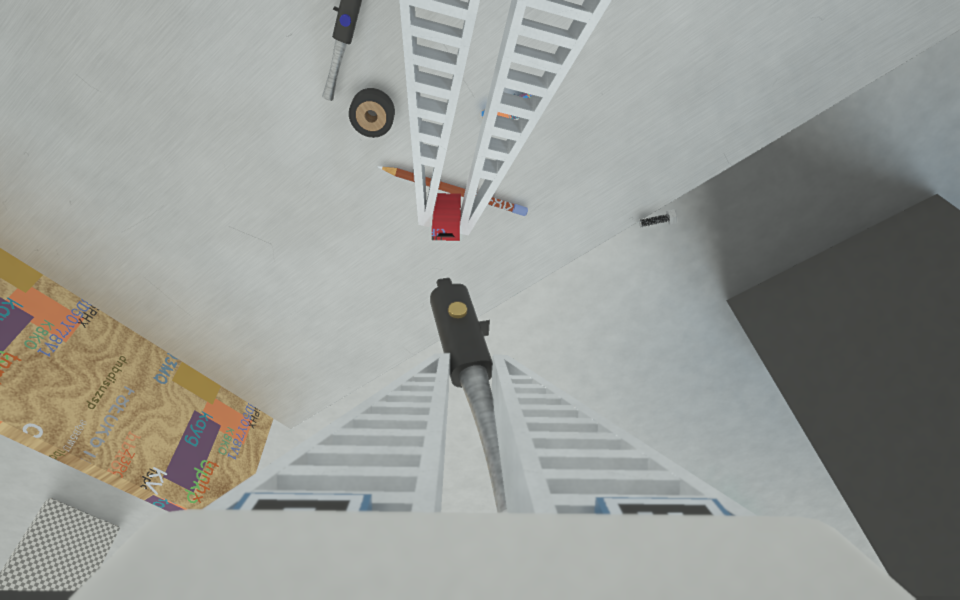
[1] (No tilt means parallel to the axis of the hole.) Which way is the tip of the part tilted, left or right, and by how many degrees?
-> Left, 14 degrees
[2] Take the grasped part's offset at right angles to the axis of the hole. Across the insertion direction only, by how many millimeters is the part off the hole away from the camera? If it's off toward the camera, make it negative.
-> +3 mm
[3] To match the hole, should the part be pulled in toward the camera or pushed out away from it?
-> Pulled in
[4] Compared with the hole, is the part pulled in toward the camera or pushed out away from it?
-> Pushed out
